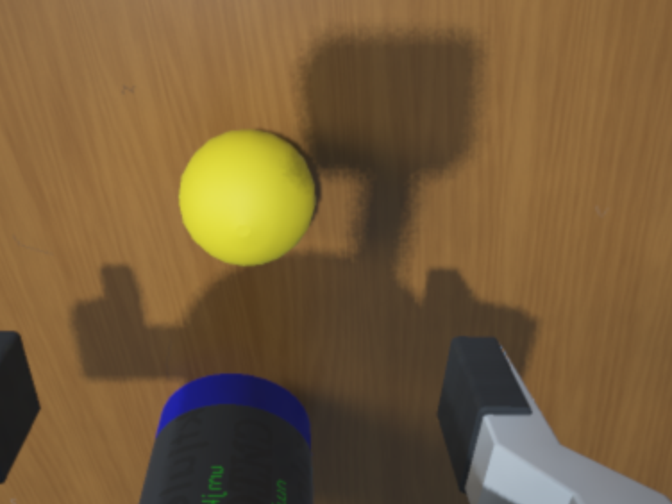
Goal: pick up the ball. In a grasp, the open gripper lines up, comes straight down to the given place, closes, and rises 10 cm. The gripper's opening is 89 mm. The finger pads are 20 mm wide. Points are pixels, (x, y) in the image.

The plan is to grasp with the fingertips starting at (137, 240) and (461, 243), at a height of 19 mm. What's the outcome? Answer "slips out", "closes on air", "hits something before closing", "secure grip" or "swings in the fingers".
secure grip
